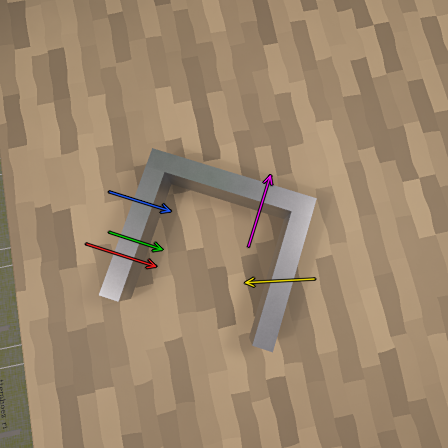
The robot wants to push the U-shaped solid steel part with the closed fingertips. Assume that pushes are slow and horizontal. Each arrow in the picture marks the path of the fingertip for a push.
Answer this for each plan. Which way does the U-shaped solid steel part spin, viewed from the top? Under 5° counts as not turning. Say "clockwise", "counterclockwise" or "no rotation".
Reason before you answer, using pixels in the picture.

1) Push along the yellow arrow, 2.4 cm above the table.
Center of mass: [216, 229]
Path: [314, 278] to [245, 282]
Looking along the push, its line passes 4.2 cm left of the center of mass.
Pushing on the left turns it clockwise.
Answer: clockwise
